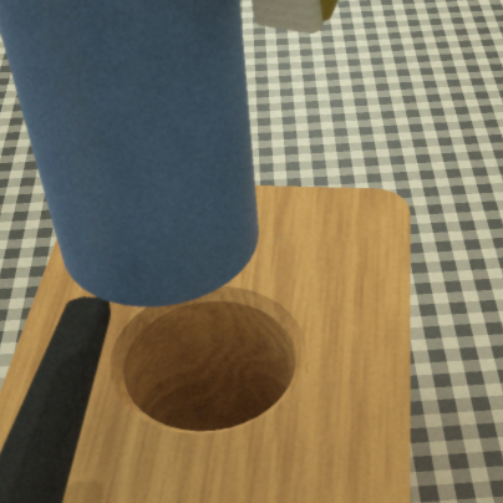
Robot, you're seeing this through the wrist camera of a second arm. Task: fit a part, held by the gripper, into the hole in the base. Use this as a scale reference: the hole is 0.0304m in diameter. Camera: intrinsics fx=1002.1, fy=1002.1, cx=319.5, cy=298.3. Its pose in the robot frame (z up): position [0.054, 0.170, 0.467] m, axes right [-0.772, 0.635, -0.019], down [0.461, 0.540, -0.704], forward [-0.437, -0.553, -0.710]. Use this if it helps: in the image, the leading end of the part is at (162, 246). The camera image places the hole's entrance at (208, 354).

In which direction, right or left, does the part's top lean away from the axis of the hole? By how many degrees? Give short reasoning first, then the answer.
Lower end at (162, 246)
30 mm back along its center line: (132, 74)
If it were straight, that would be at (132, 74)
The difference has a component of 0.0 px left
At about 7.82 px/mm, that's 0.0 / 7.82 = 0.0 mm
Its top leans asin(0.0 / 30) = 0° that way
Final answer: 0°

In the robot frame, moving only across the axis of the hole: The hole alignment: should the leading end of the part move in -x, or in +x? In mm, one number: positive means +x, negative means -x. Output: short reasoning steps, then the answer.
Move right ≈ 4.6 mm, along [-0.89, 0.46, 0.00]
Move away from the camera ≈ 3.9 mm, along [-0.46, -0.89, 0.00]
x: 4.6 × -0.89 + 3.9 × -0.46 = -5.9 mm
Final answer: -5.9

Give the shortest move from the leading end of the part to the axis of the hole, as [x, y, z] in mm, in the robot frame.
[-5.8, -1.3, 0.0]

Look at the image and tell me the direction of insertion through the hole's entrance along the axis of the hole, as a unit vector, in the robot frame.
[0.00, 0.00, -1.00]

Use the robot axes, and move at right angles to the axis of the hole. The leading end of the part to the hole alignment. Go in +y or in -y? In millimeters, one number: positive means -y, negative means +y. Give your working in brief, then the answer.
Move right ≈ 4.6 mm, along [-0.89, 0.46, 0.00]
Move away from the camera ≈ 3.9 mm, along [-0.46, -0.89, 0.00]
y: 4.6 × 0.46 + 3.9 × -0.89 = -1.4 mm
Final answer: 1.4

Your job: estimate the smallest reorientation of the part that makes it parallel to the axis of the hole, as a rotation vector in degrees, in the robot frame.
[0, 0, 0]

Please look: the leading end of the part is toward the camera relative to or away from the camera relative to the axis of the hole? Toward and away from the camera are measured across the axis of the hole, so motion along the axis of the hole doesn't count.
Toward

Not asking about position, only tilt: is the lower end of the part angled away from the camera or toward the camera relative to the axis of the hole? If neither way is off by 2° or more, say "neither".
neither

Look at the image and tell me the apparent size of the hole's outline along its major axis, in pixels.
174 px

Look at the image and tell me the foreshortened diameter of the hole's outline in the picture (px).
128 px

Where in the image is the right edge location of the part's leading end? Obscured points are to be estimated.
(245, 234)

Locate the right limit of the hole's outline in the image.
(293, 340)

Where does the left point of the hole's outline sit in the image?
(121, 369)

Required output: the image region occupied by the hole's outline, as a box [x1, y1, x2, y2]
[121, 293, 295, 423]

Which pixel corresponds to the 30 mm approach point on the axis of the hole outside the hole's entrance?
(189, 225)

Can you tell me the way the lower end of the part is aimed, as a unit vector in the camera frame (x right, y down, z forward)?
[0.02, 0.70, 0.71]

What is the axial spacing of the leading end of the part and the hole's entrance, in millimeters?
29.9 mm

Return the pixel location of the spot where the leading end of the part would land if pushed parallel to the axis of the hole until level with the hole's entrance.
(185, 375)
